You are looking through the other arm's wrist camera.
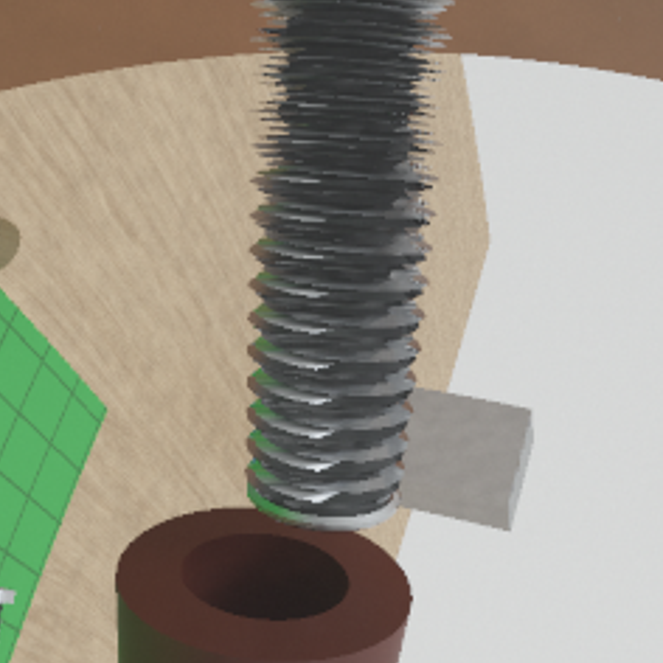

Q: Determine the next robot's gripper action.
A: Swing the grasped bolt's tail end 2.4 deg right, pivoting on its tip. Shift the grasped bolt 2.4 mm left and 3.0 mm towards the camera. Then guide it straight in.

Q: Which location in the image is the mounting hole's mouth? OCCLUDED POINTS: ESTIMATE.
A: (265, 573)

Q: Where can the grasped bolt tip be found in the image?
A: (322, 498)

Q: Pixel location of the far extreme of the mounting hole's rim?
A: (271, 534)

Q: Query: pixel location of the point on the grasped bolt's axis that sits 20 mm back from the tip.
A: (348, 105)

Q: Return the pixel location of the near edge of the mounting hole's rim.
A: (257, 619)

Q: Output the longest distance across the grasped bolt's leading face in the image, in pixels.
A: 151 px

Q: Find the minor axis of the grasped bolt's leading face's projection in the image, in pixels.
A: 67 px

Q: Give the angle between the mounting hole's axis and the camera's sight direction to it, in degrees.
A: 58.9 deg

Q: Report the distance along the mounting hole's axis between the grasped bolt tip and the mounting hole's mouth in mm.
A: 3.2 mm

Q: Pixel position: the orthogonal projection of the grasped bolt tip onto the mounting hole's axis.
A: (270, 518)

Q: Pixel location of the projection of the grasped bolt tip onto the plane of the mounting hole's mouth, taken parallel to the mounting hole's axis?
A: (315, 550)
